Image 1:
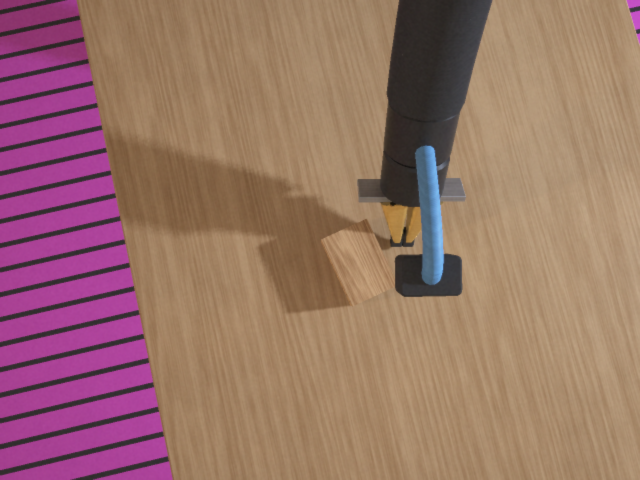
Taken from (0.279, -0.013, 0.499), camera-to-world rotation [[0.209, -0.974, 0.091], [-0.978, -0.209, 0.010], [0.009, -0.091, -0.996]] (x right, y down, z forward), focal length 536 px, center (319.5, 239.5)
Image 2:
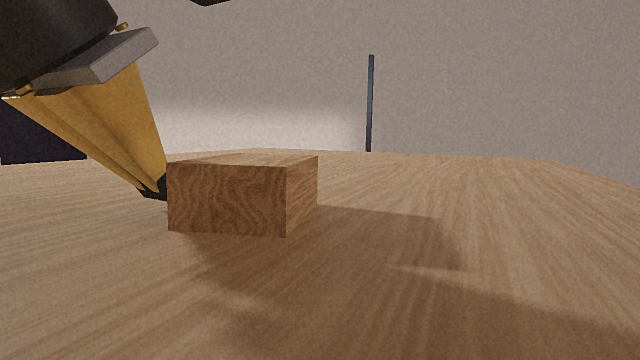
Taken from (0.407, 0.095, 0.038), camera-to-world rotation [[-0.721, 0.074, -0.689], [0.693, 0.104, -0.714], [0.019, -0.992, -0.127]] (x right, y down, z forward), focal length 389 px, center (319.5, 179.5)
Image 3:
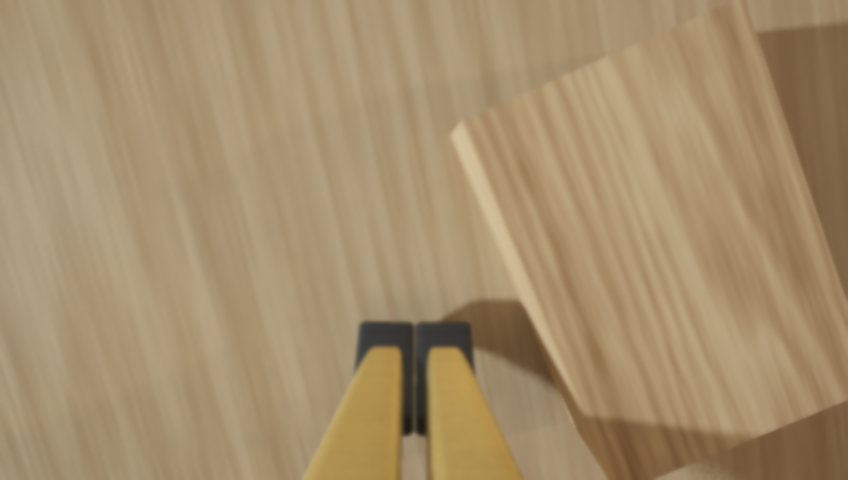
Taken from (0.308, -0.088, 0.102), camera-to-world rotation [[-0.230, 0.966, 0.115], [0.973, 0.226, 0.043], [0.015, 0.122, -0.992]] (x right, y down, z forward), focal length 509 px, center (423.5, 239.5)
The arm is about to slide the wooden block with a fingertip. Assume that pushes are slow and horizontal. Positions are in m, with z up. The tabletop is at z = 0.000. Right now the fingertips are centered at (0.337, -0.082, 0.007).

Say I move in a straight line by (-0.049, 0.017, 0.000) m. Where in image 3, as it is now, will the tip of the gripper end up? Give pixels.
(568, 98)

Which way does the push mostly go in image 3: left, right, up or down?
up

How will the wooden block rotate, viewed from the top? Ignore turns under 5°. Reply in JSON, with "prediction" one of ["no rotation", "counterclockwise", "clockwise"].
{"prediction": "clockwise"}
